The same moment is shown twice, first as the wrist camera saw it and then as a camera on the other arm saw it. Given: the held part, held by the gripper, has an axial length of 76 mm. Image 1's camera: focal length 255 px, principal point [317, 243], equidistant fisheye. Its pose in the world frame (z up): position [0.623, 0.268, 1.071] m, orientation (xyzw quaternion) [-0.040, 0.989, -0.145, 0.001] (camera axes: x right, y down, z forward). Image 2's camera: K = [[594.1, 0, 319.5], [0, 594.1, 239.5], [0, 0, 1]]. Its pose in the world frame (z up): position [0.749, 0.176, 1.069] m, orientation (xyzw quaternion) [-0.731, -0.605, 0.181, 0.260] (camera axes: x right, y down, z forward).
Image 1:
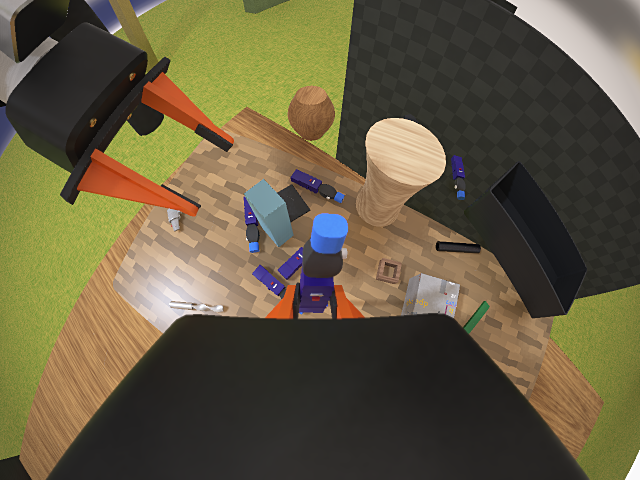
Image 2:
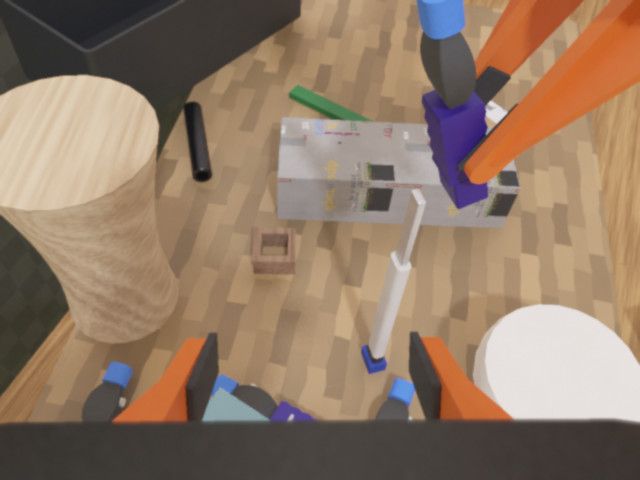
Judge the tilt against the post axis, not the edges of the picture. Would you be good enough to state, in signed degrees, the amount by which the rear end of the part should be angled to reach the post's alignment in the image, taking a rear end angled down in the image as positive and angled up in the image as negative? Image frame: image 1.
+17°
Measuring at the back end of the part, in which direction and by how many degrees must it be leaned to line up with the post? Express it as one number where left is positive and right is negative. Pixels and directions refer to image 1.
+6°
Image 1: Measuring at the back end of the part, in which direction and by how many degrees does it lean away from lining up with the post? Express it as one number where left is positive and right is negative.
-6°
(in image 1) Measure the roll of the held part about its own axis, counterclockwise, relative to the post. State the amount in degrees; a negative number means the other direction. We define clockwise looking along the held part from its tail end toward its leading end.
0
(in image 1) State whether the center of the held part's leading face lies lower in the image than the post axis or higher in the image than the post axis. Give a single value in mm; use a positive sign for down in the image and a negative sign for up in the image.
+9.9
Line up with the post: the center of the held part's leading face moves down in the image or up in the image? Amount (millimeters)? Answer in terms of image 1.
up, 9.9 mm
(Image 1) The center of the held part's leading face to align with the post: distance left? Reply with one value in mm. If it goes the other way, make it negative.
-10.8
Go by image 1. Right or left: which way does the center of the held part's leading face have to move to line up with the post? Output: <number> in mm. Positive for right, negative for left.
+10.8
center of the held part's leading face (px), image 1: [310, 303]
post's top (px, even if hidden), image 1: [327, 289]
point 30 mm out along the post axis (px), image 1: [330, 283]
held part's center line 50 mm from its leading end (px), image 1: [321, 262]
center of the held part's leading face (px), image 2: [463, 189]
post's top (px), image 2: [419, 194]
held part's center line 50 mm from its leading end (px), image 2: [448, 72]
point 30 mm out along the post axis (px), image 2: [436, 134]
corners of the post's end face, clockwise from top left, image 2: [413, 189], [418, 188], [424, 200], [419, 201]
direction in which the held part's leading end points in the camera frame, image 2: [0.27, 0.59, 0.76]
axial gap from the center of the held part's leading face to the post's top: 12.4 mm
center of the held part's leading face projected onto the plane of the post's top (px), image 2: [455, 211]
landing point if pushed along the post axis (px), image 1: [310, 304]
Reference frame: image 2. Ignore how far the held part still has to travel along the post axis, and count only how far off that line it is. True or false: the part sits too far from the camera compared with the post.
False
